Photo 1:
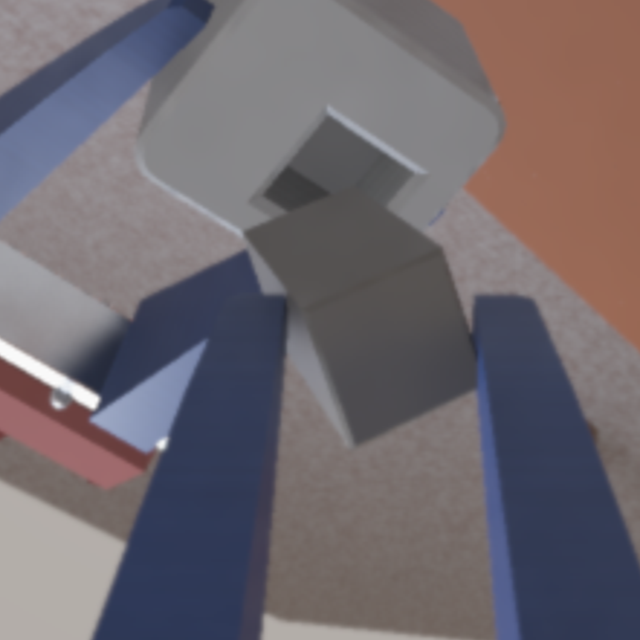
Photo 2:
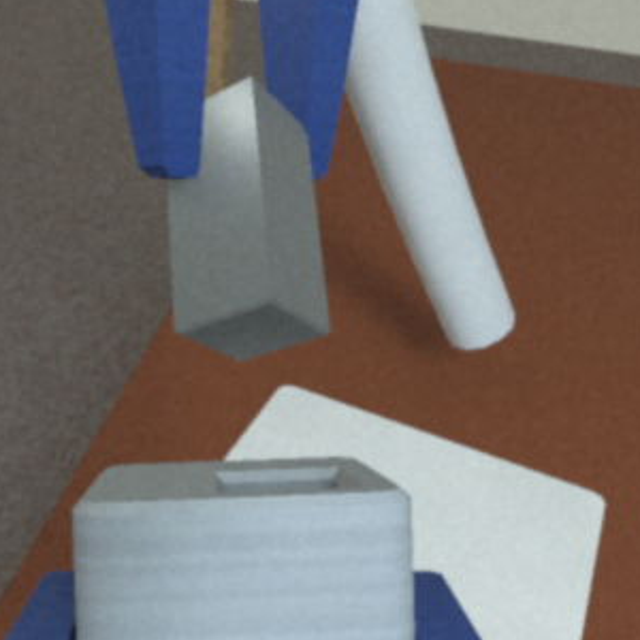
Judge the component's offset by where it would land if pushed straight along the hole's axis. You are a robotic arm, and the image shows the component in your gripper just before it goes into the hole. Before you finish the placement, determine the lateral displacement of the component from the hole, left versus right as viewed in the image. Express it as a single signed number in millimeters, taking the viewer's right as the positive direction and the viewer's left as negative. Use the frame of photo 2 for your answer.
-3.6 mm
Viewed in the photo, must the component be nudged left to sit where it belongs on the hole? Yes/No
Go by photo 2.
No
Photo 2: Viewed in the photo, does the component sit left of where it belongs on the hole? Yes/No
Yes
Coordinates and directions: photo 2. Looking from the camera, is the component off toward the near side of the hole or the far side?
Near side
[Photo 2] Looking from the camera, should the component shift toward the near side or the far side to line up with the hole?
Far side
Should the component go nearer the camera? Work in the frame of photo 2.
No
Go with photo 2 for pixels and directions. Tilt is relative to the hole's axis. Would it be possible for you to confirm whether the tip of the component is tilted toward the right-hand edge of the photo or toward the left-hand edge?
It is tilted toward the right-hand edge.
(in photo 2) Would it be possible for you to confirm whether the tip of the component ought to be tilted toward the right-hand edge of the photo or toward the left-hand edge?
It ought to be tilted toward the left-hand edge.
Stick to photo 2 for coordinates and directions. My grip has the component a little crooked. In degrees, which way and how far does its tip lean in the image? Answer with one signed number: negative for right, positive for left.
-3°
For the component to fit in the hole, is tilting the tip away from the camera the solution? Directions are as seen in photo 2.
Yes
